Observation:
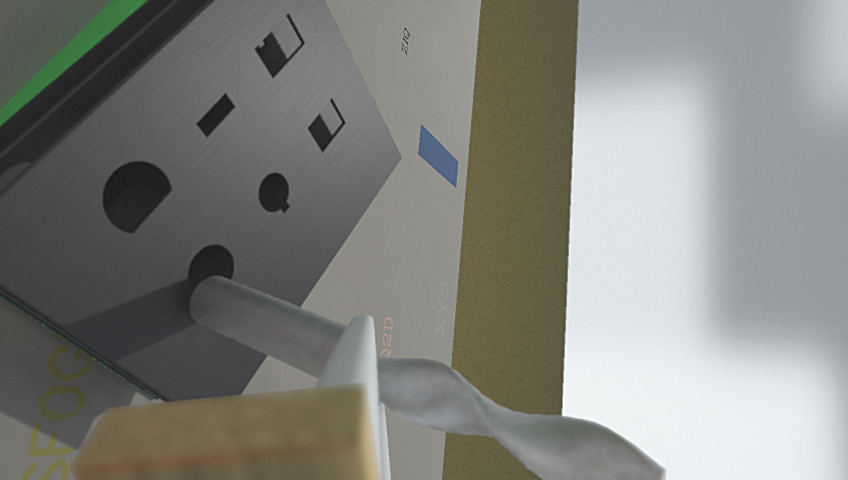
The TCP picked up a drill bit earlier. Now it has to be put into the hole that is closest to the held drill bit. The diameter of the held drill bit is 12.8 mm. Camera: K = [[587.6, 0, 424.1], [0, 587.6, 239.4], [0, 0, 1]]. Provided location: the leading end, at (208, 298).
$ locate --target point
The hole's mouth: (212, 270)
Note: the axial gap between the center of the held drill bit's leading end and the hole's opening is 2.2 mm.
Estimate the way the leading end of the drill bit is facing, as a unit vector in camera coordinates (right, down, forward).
[-0.83, -0.22, 0.51]

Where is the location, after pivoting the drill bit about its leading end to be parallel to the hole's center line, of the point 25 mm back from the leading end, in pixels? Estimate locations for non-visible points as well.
(275, 323)

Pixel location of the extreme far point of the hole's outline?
(231, 278)

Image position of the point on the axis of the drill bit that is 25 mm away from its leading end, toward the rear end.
(276, 328)

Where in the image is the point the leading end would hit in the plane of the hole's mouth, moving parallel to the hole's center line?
(203, 297)

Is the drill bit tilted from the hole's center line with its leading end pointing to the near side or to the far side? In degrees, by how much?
near side, 2.2°

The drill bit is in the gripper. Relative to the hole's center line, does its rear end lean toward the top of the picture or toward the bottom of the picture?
down

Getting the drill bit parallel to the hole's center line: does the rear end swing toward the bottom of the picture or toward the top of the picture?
up
